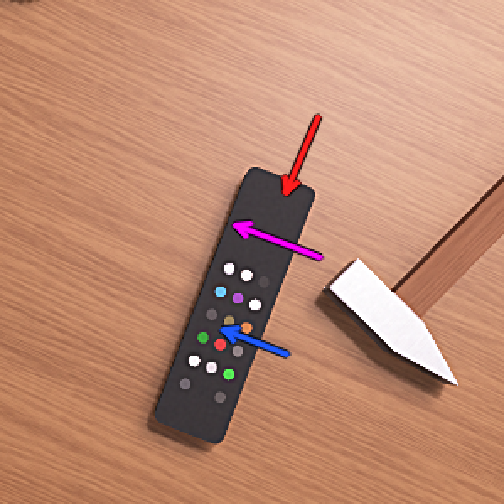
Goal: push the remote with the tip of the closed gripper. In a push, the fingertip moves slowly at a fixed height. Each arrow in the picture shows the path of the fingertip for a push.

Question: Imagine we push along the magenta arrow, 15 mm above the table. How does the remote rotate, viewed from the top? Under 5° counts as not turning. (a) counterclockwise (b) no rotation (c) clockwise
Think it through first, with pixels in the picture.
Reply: The push goes from (319, 257) to (235, 224).
In the picture, it goes mostly left.
The center of mass is at (234, 304).
The push's line passes above the center of mass.
Pushing left, above the center of mass, turns it counterclockwise.
Answer: a
